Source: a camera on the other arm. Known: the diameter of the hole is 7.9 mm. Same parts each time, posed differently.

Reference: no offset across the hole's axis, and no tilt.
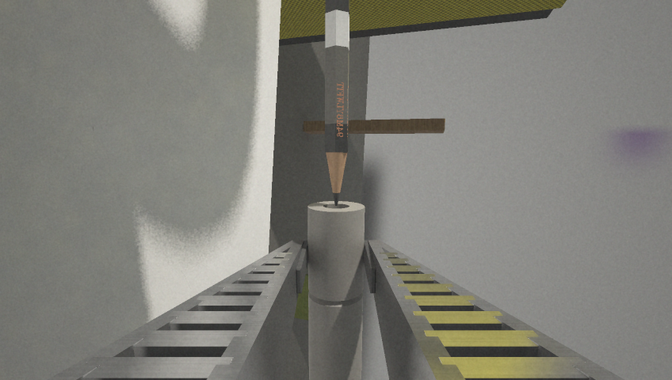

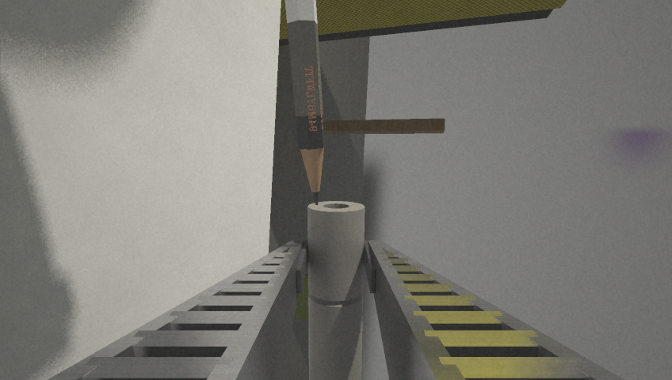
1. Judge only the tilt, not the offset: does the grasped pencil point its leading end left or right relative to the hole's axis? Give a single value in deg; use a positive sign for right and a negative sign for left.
+4
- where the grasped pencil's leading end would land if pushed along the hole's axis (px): (316, 211)
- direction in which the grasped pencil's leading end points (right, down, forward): [0.05, 0.96, 0.29]

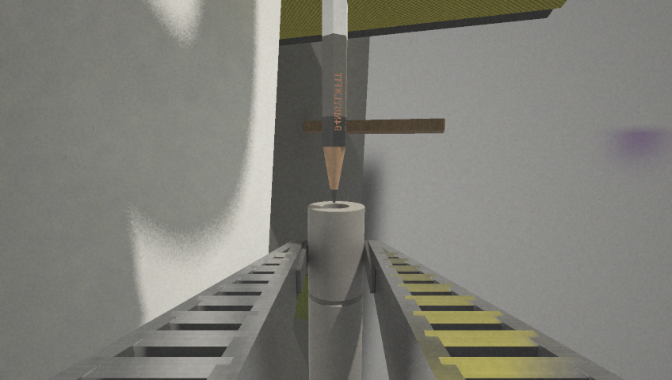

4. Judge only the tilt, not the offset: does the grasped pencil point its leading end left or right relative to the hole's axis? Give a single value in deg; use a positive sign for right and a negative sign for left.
0
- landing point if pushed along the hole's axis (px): (333, 208)
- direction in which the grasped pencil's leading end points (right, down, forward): [-0.01, 0.99, 0.14]

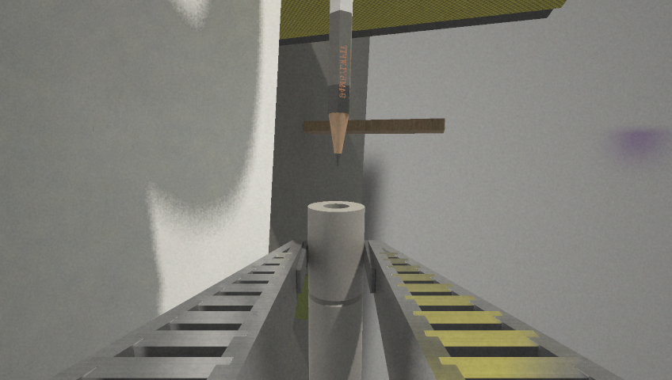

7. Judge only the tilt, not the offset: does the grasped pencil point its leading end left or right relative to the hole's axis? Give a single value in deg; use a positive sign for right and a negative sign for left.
-1
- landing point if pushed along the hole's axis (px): (337, 203)
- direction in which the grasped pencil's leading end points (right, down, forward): [-0.02, 1.00, 0.09]

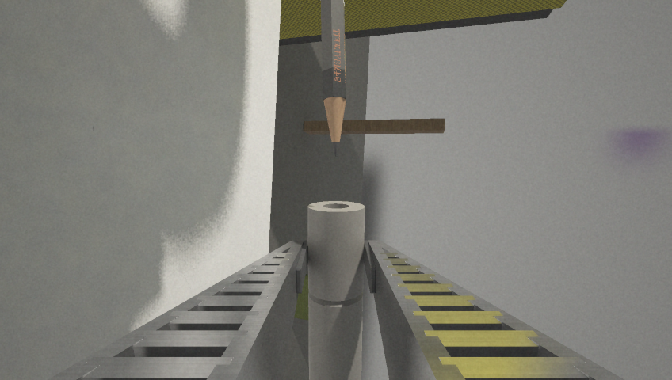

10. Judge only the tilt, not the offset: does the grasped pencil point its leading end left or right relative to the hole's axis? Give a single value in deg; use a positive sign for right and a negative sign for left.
+2
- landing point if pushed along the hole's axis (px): (335, 208)
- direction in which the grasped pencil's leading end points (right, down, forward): [0.02, 1.00, -0.05]

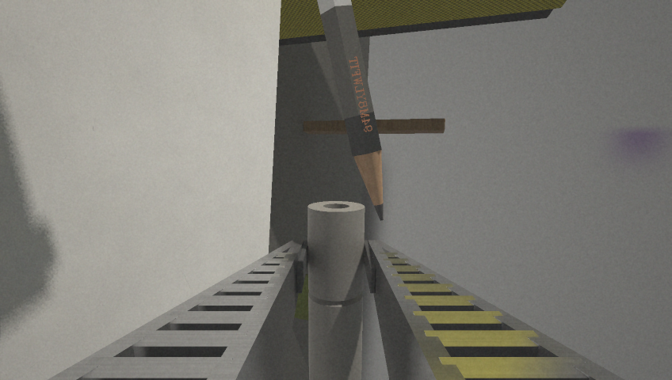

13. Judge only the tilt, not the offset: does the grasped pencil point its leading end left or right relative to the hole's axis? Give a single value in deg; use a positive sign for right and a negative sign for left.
+13
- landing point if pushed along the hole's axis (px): (381, 223)
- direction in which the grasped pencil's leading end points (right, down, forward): [0.23, 0.95, 0.19]

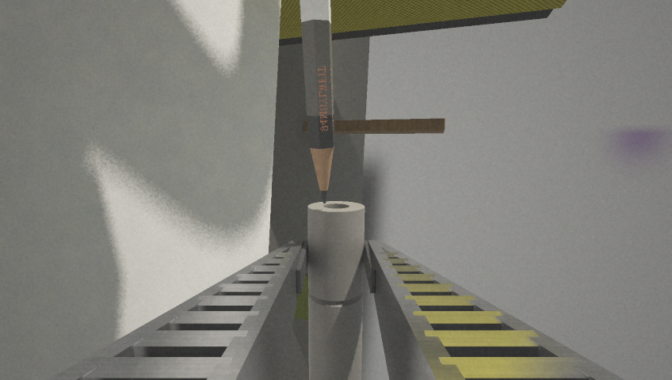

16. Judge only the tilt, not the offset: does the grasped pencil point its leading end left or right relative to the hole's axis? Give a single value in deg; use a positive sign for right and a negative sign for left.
+2
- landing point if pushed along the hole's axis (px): (324, 210)
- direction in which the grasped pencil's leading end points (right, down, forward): [0.03, 0.95, 0.31]

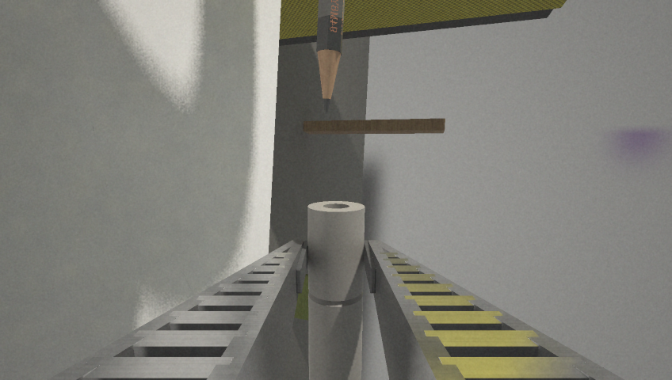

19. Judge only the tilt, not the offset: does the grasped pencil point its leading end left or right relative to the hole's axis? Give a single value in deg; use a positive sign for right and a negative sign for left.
-3
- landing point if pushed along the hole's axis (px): (325, 208)
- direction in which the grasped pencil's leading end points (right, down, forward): [-0.06, 0.98, 0.17]
